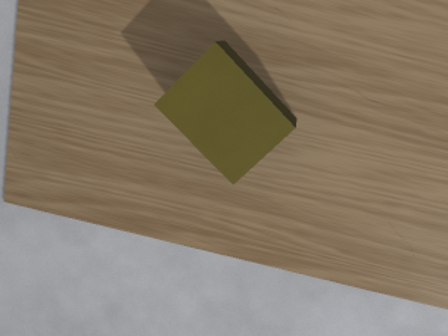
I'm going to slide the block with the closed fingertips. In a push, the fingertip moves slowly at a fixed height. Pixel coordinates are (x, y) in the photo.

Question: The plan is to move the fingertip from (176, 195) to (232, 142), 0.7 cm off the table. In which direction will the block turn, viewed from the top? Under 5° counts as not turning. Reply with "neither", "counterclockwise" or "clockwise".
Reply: counterclockwise
